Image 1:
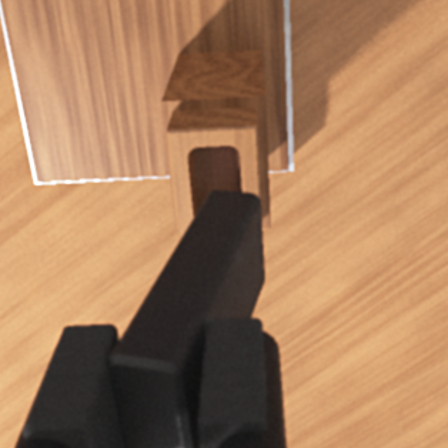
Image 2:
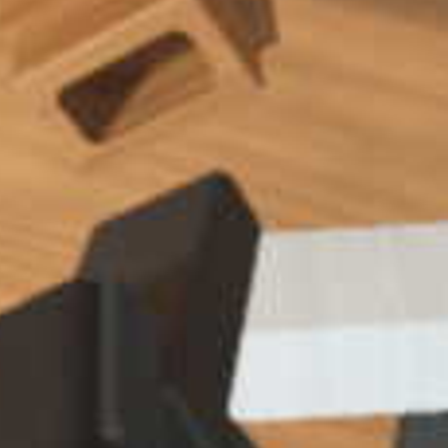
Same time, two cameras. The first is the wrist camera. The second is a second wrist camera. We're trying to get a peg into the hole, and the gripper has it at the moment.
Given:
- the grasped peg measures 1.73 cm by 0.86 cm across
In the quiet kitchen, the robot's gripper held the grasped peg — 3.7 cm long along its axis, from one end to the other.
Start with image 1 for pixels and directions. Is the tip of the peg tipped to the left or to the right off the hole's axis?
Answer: right
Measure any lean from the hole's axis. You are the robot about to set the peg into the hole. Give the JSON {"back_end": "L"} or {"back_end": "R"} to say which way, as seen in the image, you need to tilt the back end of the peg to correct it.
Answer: {"back_end": "R"}
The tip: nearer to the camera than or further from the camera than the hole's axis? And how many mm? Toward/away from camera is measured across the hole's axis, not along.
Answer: 2.4 mm nearer
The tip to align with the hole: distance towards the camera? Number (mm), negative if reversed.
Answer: -2.4
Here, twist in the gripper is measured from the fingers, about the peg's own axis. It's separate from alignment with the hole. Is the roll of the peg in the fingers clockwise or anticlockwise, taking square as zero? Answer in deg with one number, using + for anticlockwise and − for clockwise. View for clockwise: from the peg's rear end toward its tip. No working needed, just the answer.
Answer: 0
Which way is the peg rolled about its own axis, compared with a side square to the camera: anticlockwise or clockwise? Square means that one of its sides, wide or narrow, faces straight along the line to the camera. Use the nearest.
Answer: anticlockwise
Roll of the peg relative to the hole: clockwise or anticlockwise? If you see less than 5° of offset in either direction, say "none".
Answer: none
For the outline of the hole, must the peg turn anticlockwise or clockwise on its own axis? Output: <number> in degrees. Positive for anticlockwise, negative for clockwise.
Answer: 0
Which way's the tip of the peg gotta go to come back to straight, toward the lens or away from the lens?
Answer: Away
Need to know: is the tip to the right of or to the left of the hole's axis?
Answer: right
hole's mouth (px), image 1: (216,191)
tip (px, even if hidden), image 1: (237,237)
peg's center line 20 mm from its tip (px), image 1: (198,319)
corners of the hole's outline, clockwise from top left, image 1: (186,147), (239,144), (244,233), (194,235)
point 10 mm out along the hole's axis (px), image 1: (214,217)
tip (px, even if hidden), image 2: (176,228)
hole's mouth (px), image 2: (137,88)
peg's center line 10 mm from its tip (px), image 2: (161,281)
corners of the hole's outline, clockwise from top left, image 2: (48,93), (182,23), (226,84), (93,151)
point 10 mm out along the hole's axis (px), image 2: (137,143)
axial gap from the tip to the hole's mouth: 20.6 mm
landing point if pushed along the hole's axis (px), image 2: (170,107)
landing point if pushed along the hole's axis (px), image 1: (238,181)
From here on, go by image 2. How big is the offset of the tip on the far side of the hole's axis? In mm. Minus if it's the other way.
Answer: 2.7
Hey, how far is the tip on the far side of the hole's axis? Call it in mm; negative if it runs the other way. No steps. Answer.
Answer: 2.7
